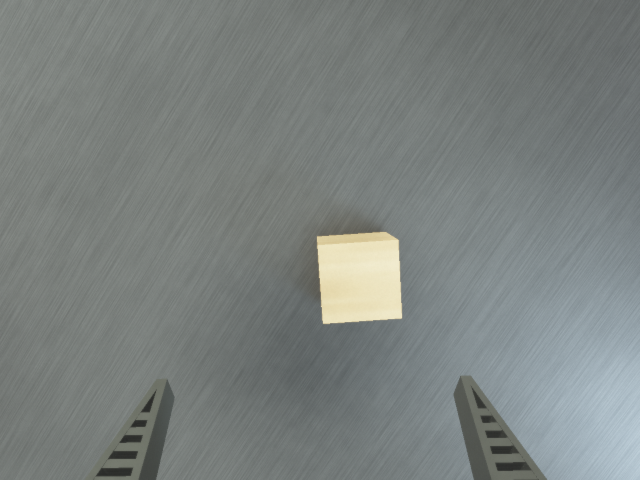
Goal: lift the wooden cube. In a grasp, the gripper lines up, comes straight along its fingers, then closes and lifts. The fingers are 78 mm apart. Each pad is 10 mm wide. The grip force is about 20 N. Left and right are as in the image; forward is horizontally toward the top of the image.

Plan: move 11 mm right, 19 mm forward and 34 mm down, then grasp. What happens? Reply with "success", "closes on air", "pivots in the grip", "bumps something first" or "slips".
success

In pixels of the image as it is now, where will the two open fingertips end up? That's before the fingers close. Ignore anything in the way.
(231, 290) and (458, 289)

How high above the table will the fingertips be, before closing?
11 mm

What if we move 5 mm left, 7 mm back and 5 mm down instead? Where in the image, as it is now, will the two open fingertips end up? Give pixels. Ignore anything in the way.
(159, 404) and (432, 401)

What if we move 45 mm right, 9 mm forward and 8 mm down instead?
(334, 345) and (601, 343)

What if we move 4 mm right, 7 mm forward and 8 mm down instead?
(192, 354) and (462, 351)
